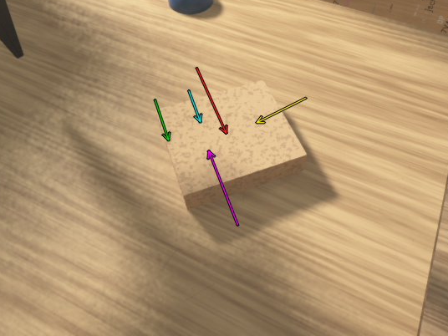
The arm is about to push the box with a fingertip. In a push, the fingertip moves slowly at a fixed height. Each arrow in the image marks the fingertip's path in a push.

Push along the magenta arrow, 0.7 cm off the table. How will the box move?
It slides, and turns clockwise by about 20° (seen from above).
